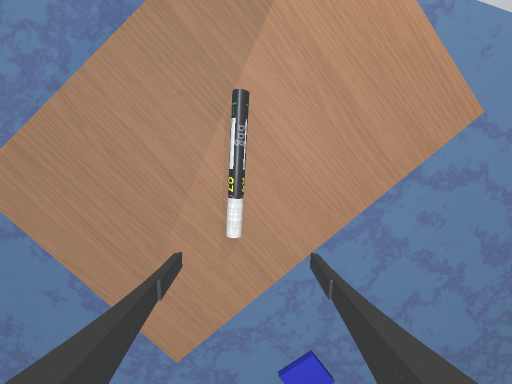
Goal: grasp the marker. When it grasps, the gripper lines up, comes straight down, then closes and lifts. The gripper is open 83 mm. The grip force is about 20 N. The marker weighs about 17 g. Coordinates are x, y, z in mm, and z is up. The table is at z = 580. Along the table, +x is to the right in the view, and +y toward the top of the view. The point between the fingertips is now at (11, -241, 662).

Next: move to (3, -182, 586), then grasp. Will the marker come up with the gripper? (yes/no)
yes

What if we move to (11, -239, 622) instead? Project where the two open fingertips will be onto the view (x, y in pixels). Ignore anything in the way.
(198, 232) and (295, 233)

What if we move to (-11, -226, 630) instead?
(167, 221) and (272, 222)

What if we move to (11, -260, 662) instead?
(183, 285) and (308, 285)

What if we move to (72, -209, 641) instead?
(273, 202) and (382, 204)
